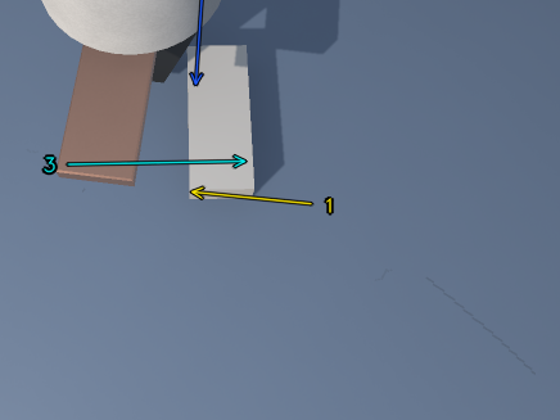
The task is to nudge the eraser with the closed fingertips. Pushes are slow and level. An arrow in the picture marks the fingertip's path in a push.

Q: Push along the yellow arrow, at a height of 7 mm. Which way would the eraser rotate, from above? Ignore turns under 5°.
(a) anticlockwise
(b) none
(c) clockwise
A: c
